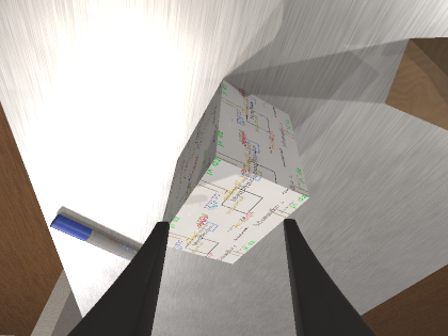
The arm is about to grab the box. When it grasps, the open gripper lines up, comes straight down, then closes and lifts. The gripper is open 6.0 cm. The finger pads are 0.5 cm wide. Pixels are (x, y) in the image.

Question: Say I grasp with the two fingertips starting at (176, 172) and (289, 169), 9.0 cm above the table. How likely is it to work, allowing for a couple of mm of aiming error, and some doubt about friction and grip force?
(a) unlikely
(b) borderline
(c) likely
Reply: a
